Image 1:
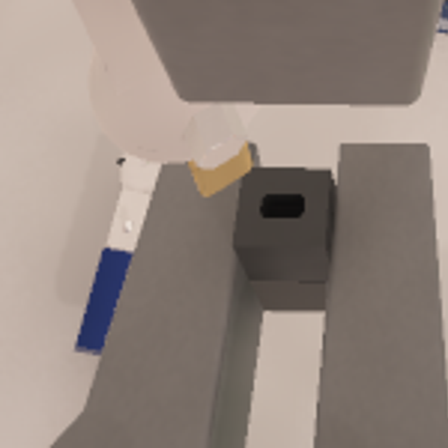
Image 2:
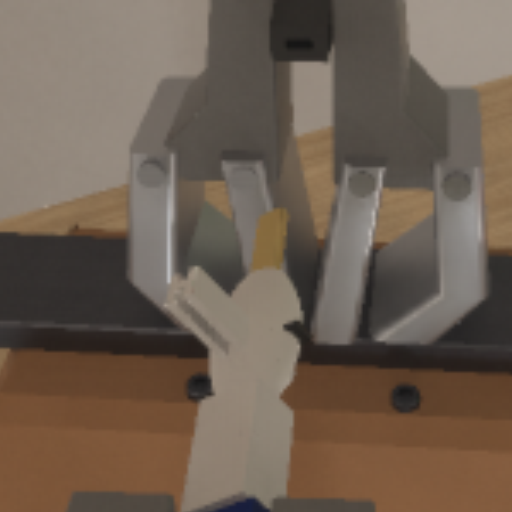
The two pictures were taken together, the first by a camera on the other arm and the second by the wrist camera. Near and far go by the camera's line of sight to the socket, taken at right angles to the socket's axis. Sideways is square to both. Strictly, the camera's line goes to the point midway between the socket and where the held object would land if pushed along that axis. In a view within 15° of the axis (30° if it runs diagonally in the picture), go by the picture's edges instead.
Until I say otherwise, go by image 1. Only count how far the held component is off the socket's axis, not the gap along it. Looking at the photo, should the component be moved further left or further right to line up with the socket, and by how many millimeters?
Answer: Further right, 3.2 mm
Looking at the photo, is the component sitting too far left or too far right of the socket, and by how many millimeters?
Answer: Too far left, 3.2 mm
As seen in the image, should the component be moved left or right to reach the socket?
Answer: Right
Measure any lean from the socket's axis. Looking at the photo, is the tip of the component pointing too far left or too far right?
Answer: It's pointing too far left.
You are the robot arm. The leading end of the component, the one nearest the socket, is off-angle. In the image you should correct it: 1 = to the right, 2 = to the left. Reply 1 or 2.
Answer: 1
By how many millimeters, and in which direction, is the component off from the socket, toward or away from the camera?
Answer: 4.8 mm toward the camera
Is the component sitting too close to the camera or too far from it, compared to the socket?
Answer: Too close
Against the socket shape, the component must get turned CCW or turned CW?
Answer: CW
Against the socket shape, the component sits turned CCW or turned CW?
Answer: CCW
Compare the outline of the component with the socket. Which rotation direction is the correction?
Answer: Clockwise
